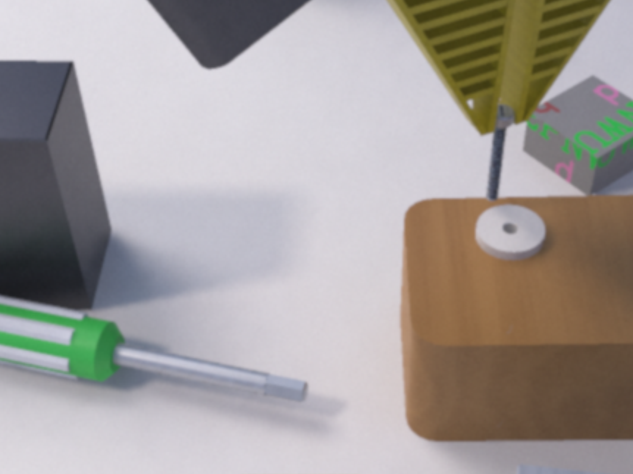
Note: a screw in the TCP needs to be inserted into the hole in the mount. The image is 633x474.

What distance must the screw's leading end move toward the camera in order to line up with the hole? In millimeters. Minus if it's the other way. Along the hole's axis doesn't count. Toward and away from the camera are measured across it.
8.1
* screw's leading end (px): [492, 197]
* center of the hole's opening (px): [510, 228]
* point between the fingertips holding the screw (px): [496, 119]
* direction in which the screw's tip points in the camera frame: [0.04, 0.66, 0.75]
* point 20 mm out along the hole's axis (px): [519, 164]
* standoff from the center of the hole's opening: 1.9 mm
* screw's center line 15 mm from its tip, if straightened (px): [497, 150]
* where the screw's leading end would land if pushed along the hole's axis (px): [491, 203]
